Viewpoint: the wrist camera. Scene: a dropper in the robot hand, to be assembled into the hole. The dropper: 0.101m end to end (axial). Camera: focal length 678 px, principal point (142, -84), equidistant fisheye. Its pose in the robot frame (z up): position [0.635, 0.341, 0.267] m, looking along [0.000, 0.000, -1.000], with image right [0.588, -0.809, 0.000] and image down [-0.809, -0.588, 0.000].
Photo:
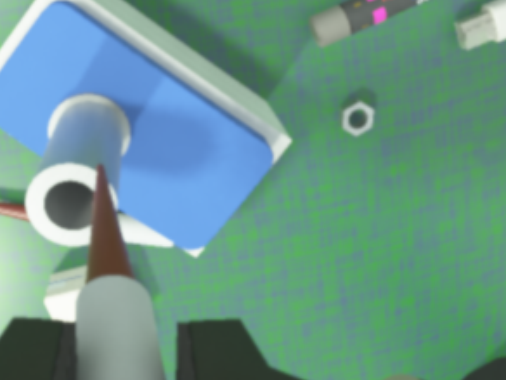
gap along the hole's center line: 2.6 mm
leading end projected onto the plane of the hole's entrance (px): (101, 163)
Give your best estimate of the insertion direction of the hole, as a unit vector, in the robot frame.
[0.00, 0.00, -1.00]
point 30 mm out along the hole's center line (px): (56, 267)
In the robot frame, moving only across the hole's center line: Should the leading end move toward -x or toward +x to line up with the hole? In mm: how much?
13.1 mm -x
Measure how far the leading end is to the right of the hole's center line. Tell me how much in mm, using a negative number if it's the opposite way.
4.7
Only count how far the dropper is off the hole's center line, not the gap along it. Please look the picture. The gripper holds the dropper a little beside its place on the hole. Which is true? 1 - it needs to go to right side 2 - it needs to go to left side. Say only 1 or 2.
2
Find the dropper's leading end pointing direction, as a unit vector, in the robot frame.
[-0.02, 0.10, -1.00]
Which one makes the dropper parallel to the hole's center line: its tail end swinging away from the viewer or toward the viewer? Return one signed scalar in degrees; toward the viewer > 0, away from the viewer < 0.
1
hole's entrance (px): (71, 205)
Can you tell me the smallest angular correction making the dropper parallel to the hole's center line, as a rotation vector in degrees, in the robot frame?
[-5, -1, 0]
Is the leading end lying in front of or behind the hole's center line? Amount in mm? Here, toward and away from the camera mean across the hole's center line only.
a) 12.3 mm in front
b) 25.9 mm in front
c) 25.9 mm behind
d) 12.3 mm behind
a
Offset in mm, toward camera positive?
12.3 mm
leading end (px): (100, 167)
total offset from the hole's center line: 13.1 mm
